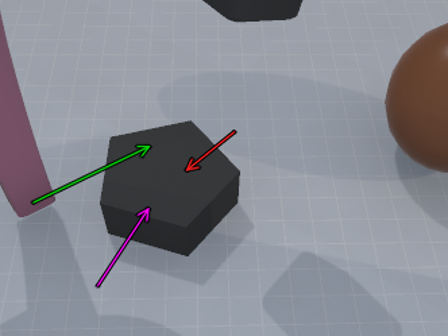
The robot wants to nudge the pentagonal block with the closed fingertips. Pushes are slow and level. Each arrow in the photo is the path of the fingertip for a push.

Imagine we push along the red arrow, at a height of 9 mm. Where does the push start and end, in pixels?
From [234, 131] to [187, 169]

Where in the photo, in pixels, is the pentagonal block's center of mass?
[167, 186]

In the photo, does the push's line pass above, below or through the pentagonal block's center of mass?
Through it

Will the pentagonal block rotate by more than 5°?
No.
